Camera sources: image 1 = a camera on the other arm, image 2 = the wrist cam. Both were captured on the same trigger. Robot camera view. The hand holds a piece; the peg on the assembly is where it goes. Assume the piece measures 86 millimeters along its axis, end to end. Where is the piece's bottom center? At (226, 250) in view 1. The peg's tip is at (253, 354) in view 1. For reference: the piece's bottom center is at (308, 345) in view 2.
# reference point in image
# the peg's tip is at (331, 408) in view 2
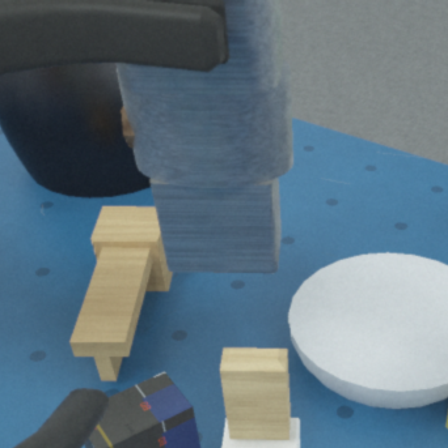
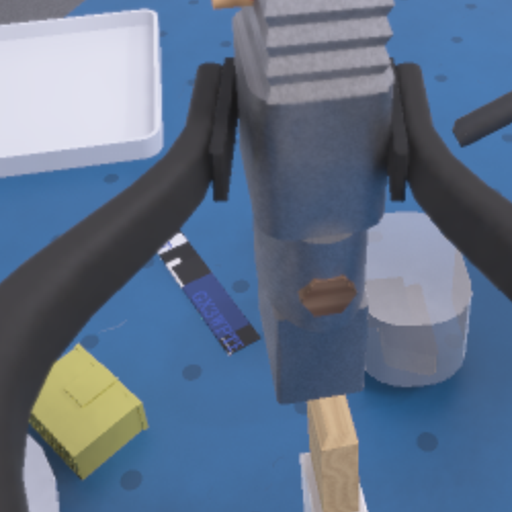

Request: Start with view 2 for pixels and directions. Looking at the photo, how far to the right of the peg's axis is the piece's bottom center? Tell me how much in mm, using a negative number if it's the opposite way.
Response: -4
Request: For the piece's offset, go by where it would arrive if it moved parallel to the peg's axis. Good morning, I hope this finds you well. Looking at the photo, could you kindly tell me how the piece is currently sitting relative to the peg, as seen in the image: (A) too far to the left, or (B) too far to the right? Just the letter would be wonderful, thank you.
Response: A
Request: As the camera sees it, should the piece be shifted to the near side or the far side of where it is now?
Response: the far side
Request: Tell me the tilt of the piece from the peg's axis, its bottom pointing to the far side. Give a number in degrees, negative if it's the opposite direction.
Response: 0
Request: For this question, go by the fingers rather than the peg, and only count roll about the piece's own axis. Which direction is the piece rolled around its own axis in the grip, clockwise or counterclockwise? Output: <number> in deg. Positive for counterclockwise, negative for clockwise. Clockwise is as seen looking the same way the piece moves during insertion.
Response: 11
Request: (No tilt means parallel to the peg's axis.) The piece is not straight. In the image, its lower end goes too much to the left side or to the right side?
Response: left
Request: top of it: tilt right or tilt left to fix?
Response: left
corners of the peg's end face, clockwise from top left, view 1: (229, 348), (278, 348), (277, 360), (228, 359)
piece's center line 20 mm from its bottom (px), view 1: (216, 173)
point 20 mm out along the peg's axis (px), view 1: (247, 291)
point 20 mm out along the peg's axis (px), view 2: (328, 347)
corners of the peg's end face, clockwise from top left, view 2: (315, 386), (333, 382), (347, 431), (327, 435)
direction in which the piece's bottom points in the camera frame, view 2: [0.00, 0.83, 0.56]
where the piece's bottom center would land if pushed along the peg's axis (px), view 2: (313, 431)
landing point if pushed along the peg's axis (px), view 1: (236, 340)
